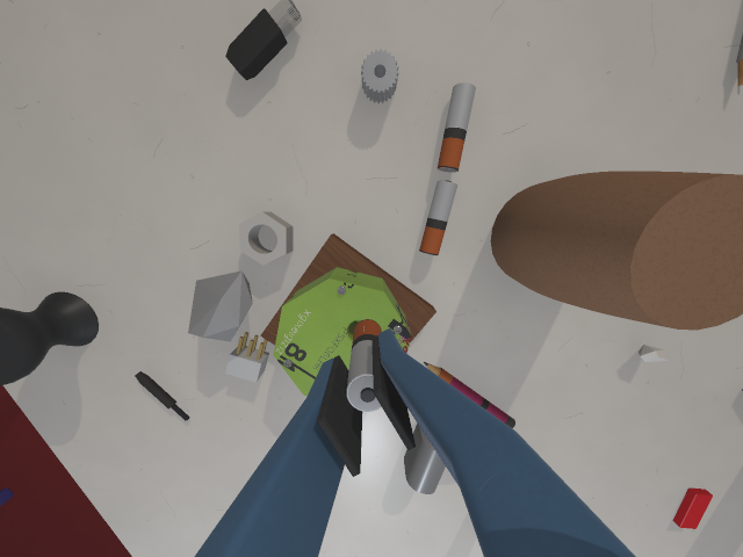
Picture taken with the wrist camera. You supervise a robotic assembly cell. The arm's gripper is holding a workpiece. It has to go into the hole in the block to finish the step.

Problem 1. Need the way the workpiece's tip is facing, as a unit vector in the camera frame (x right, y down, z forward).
[-0.02, -0.21, 0.98]

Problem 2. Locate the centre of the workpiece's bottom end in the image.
(367, 332)

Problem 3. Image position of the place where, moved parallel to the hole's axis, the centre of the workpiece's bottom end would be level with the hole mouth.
(368, 312)

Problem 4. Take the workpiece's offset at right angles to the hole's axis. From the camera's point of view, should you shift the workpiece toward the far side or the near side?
The far side

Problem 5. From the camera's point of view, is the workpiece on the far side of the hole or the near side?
The near side

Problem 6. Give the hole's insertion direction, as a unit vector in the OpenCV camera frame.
[0.01, -0.23, 0.97]

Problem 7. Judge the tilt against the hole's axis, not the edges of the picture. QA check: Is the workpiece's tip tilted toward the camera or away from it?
The tip is tilted 2° away from the camera.

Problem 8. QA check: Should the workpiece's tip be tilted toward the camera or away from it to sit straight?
The tip should be tilted 2° toward the camera.

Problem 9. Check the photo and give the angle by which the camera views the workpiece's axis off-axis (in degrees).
23°

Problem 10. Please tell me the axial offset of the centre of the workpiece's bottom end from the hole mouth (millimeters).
27.8 mm

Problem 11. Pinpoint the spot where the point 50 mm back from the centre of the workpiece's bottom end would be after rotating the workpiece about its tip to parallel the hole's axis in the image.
(364, 397)

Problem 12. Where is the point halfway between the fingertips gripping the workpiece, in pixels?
(367, 366)

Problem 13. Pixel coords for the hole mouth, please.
(359, 331)
